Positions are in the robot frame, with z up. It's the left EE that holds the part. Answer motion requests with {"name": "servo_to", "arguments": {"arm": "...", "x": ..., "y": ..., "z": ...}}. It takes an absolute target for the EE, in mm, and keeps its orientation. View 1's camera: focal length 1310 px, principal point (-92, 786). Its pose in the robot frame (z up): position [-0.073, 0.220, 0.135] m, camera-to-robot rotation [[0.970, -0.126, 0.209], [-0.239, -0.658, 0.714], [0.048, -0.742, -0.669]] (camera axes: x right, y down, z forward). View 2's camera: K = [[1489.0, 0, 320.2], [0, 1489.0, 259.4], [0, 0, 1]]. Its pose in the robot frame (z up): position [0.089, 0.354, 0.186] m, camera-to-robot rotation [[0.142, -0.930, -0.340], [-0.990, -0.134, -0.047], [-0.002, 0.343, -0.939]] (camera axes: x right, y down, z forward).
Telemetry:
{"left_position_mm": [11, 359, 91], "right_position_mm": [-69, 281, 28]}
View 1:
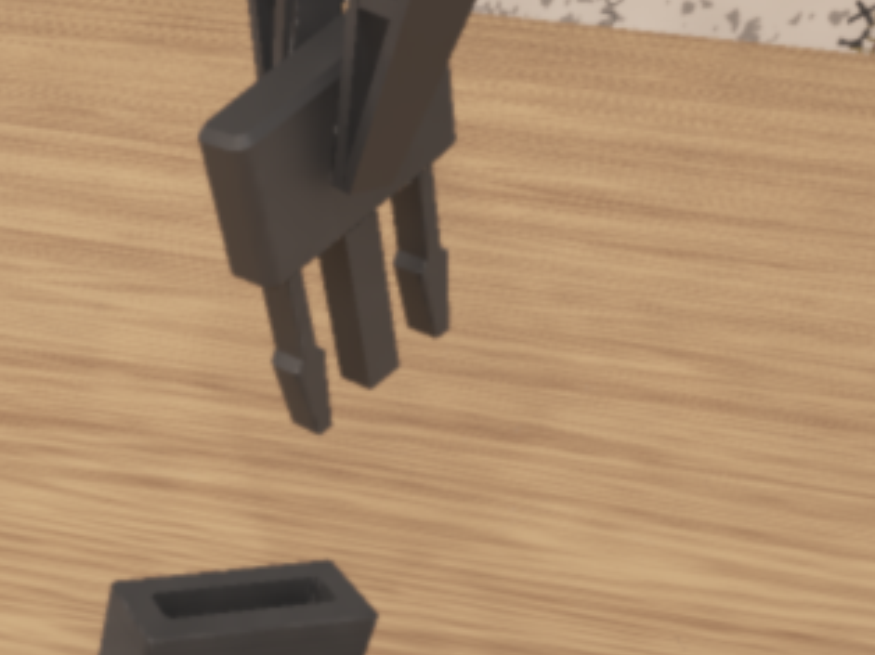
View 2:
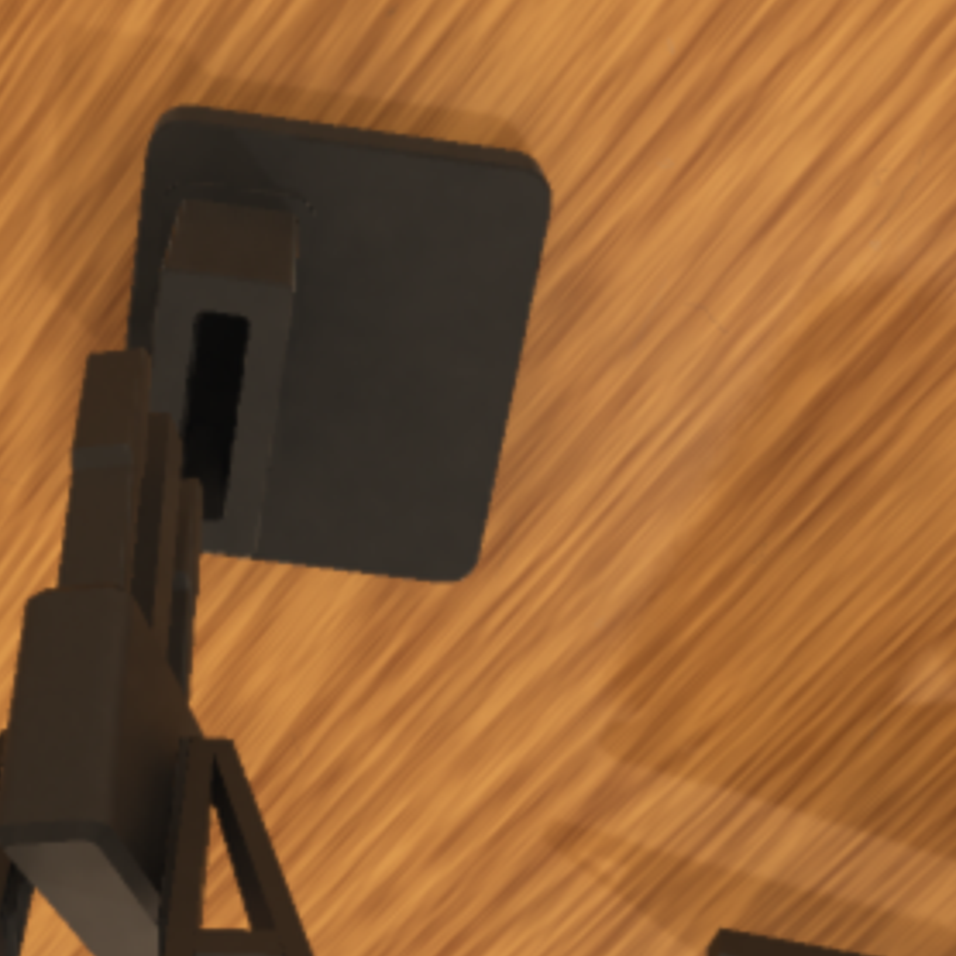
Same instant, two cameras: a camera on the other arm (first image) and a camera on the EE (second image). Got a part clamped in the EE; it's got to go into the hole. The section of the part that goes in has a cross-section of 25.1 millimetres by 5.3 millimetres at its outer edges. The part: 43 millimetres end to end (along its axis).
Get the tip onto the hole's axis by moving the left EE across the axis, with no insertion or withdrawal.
{"name": "servo_to", "arguments": {"arm": "left", "x": -2, "y": 354, "z": 91}}
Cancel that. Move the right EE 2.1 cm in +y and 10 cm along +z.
{"name": "servo_to", "arguments": {"arm": "right", "x": -69, "y": 302, "z": 128}}
